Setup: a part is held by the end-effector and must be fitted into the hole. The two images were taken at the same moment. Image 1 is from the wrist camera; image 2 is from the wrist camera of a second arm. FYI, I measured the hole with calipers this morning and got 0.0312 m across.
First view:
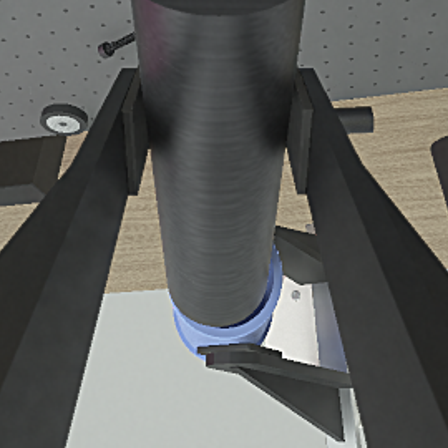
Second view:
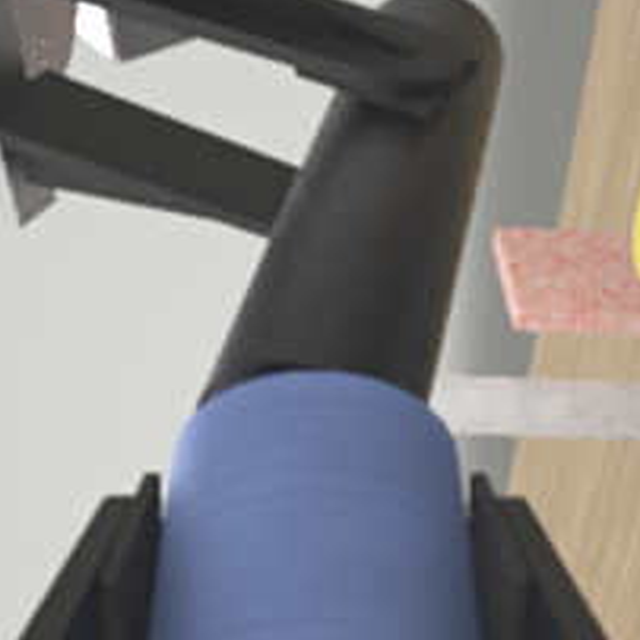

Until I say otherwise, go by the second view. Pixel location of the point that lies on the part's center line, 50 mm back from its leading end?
(376,224)

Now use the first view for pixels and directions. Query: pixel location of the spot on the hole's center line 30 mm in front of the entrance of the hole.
(226,244)

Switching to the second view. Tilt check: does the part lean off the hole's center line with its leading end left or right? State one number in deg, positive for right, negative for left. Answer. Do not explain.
-13.5

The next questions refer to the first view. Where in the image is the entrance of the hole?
(225,272)

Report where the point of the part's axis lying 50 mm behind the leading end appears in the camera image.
(217,171)

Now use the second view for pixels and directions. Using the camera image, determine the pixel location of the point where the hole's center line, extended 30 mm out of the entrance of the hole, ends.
(316,312)

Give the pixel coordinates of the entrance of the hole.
(316,469)

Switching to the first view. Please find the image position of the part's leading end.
(217,273)

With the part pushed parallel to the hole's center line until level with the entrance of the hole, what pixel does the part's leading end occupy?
(217,278)

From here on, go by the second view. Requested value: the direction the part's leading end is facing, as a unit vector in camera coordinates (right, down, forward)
[-0.21, 0.74, -0.64]

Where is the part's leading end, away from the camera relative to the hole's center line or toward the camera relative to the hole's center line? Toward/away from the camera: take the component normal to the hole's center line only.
away

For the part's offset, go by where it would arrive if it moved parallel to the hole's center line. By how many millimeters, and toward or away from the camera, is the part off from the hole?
2.4 mm away from the camera.

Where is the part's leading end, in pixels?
(304,444)

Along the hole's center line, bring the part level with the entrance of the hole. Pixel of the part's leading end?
(303,480)

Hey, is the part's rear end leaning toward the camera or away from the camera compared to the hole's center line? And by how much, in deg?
0.0 degrees

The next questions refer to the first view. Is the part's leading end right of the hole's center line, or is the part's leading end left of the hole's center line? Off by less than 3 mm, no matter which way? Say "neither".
neither
